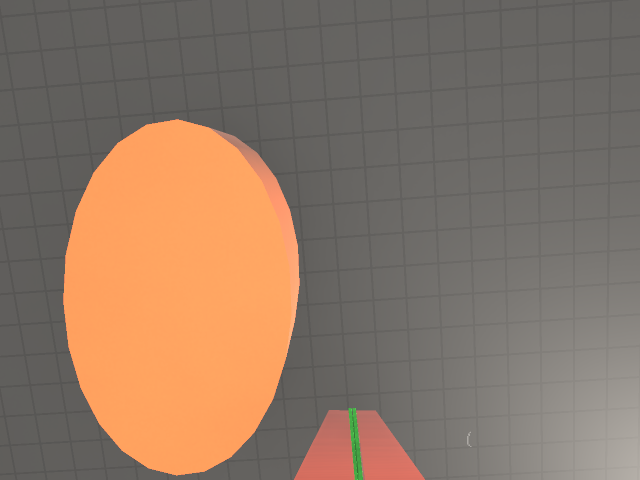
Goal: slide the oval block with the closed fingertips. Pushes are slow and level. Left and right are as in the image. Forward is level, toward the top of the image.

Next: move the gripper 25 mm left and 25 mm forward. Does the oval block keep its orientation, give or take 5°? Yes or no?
Yes

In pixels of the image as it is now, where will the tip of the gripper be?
(258, 335)
